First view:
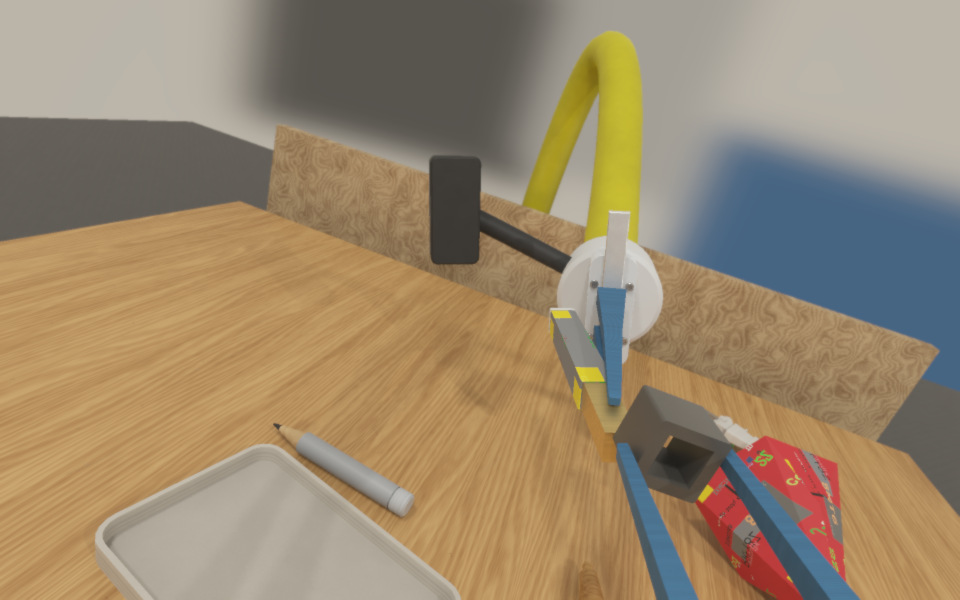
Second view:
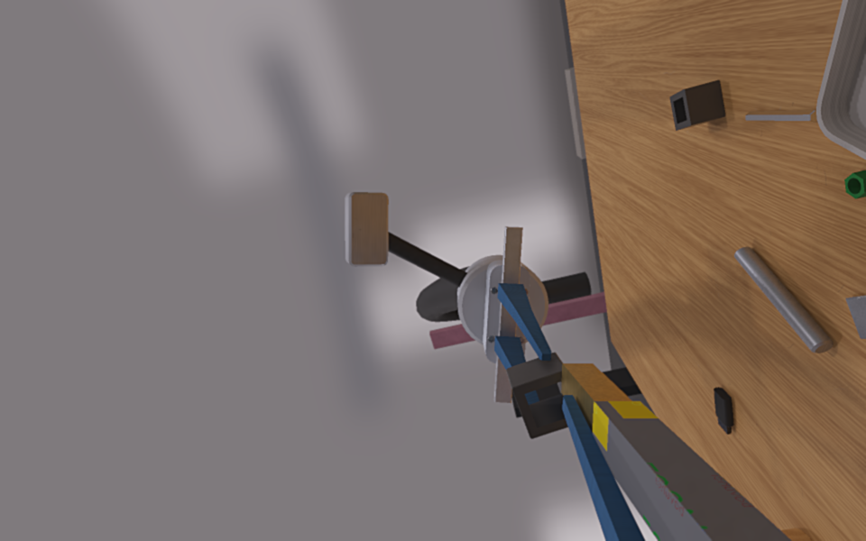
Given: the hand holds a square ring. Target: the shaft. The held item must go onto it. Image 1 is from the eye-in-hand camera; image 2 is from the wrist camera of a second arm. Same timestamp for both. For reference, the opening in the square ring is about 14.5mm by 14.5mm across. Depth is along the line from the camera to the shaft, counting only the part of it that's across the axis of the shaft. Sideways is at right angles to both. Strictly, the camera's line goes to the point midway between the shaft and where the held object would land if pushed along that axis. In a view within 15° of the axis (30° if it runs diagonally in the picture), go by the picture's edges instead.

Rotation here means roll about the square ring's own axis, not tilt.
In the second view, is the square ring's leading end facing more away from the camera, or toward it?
Toward
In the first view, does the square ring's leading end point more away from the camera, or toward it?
Away
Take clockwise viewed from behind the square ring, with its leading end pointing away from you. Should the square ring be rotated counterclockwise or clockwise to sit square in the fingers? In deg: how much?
23° counterclockwise
